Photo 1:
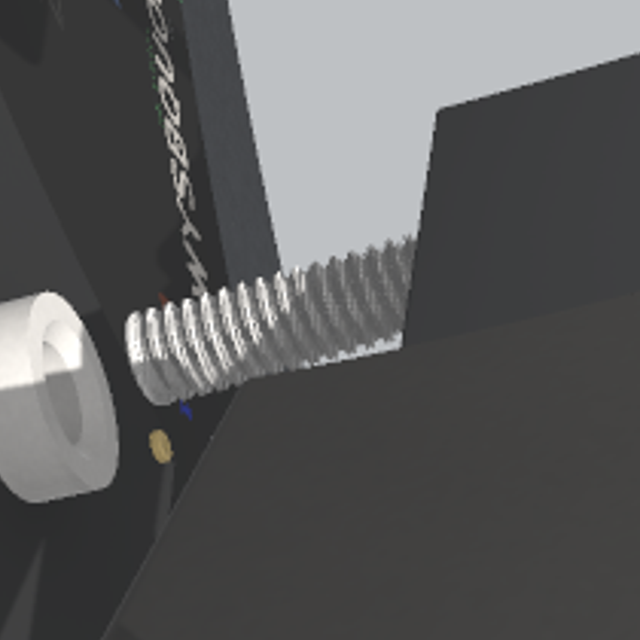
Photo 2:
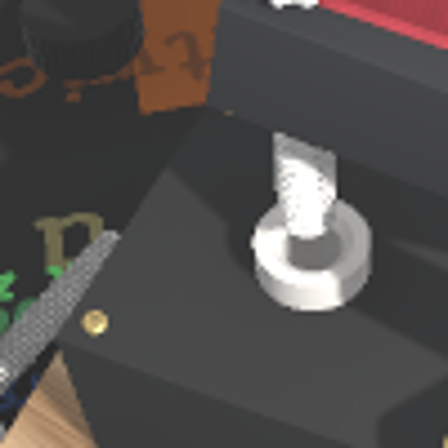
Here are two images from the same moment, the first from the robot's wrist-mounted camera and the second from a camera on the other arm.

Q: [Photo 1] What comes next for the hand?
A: Shift the grasped object 1.2 mm down in the image and 0.8 mm away from the camera. Then guide it straight in.
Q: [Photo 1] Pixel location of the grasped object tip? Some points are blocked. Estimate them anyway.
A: (143, 360)
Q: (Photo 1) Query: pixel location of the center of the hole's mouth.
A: (75, 390)
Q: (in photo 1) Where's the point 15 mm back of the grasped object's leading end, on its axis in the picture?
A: (286, 321)
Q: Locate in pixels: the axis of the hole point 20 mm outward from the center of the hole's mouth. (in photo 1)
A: (260, 341)
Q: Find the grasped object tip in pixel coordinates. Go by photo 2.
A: (307, 216)
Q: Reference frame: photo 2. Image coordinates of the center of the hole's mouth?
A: (311, 239)
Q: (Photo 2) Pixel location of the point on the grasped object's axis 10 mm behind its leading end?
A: (305, 177)
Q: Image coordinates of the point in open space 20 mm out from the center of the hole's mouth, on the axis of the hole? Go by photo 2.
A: (308, 164)
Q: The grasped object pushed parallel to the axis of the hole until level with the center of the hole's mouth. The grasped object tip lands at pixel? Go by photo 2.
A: (308, 246)
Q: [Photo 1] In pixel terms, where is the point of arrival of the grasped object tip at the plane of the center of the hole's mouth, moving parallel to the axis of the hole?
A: (68, 378)
